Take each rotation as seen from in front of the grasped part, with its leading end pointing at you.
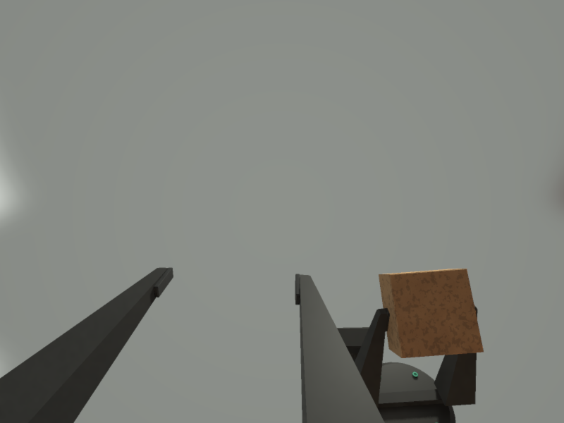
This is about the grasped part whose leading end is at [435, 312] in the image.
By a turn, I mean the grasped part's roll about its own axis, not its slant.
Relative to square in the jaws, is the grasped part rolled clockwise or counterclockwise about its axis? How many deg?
0 degrees
